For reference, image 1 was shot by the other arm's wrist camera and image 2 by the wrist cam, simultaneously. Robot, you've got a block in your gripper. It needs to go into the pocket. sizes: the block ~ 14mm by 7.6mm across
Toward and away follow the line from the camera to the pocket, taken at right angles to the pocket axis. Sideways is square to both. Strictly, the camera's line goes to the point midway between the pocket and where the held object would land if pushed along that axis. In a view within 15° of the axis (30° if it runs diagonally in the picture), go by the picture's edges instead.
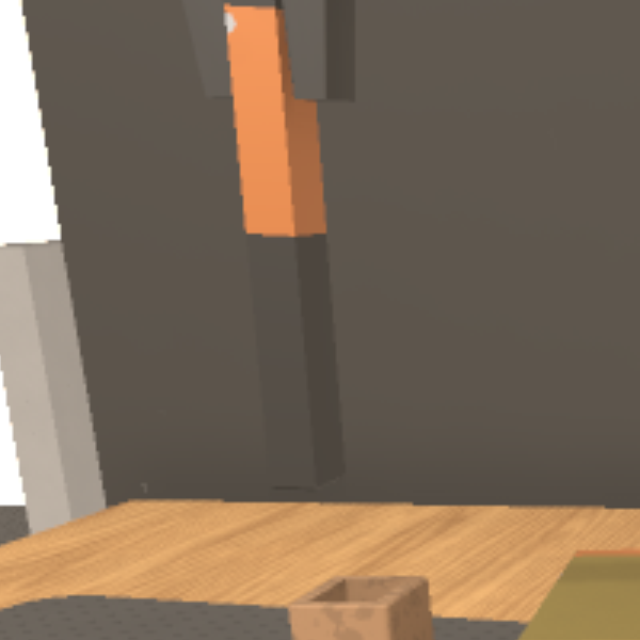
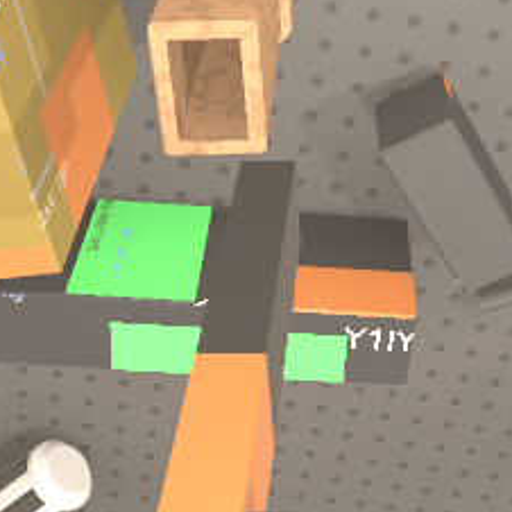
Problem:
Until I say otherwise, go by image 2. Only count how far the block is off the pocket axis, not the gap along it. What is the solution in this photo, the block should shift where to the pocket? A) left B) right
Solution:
A

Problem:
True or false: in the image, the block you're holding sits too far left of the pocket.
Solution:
False

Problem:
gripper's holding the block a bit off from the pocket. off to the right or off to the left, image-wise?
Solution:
to the right

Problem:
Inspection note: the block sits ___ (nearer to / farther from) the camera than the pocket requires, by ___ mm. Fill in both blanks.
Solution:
Farther from, 7.1 mm

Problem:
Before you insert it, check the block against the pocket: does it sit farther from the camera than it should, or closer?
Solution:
Farther

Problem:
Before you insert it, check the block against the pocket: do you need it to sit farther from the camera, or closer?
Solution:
Closer

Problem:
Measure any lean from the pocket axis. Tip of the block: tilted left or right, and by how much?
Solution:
Right by 2°

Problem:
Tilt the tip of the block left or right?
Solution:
Left

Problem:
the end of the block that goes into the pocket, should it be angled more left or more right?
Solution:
left
